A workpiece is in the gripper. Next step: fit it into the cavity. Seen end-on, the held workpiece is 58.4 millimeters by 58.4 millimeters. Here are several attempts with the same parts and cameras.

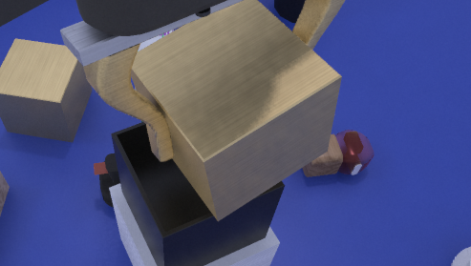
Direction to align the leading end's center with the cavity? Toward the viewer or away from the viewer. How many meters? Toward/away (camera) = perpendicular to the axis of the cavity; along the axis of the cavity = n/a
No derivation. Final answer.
0.0037 m toward

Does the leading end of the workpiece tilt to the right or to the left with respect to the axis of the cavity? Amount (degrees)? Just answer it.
9° right
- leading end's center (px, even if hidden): (235, 141)
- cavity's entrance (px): (194, 158)
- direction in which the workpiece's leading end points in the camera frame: [0.17, 0.48, 0.86]

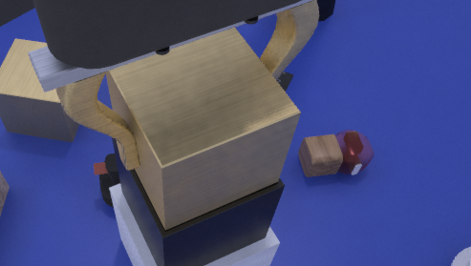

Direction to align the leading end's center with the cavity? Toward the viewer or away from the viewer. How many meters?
0.0001 m away

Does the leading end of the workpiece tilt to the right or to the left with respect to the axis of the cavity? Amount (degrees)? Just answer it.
0°
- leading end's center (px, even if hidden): (194, 157)
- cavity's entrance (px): (194, 158)
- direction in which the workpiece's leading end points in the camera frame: [0.02, 0.53, 0.85]

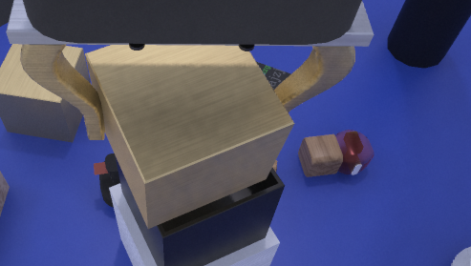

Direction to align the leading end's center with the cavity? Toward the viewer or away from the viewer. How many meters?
0.0029 m away

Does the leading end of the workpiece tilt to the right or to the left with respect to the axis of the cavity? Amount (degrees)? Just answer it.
2° left
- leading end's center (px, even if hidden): (181, 150)
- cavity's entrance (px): (194, 158)
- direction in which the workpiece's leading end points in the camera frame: [-0.02, 0.41, 0.91]

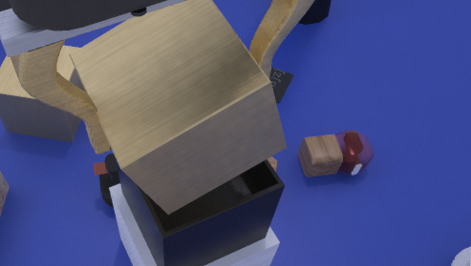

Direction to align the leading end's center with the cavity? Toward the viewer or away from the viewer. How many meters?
0.0024 m toward

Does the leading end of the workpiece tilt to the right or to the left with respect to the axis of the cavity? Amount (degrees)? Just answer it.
17° right
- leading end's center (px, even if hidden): (198, 131)
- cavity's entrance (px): (194, 158)
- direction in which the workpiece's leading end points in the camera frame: [0.30, 0.39, 0.87]

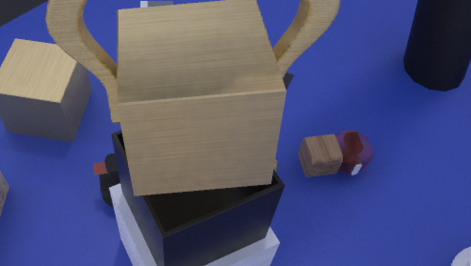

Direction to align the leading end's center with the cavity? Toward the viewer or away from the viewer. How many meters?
0.0000 m

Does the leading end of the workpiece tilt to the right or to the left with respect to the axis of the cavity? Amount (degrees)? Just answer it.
3° right
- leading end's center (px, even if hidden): (195, 140)
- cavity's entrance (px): (194, 158)
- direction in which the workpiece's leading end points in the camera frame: [0.05, 0.64, 0.77]

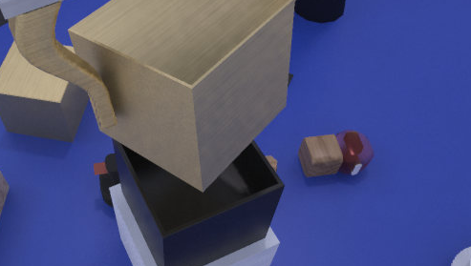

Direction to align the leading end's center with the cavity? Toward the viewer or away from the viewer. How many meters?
0.0016 m toward

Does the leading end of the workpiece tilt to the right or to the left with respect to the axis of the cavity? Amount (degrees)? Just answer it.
7° right
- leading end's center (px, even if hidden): (192, 119)
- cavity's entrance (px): (194, 158)
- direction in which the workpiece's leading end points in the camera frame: [0.11, 0.65, 0.75]

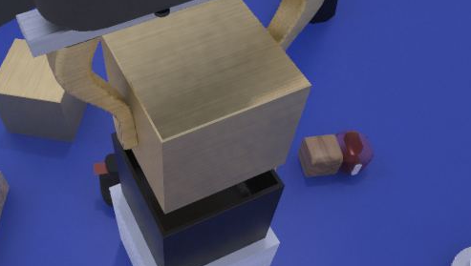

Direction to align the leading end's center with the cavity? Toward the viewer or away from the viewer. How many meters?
0.0000 m

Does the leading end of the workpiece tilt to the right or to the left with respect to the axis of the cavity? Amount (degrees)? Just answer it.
0°
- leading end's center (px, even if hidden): (196, 139)
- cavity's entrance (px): (194, 158)
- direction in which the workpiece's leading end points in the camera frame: [0.01, 0.53, 0.85]

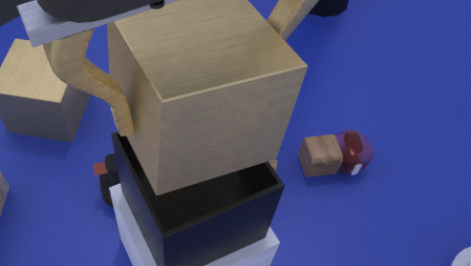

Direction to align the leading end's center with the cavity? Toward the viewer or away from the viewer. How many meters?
0.0047 m toward

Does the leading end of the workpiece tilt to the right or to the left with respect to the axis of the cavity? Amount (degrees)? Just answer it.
3° left
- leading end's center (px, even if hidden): (190, 131)
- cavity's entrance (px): (194, 158)
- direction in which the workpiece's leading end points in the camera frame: [-0.06, 0.64, 0.76]
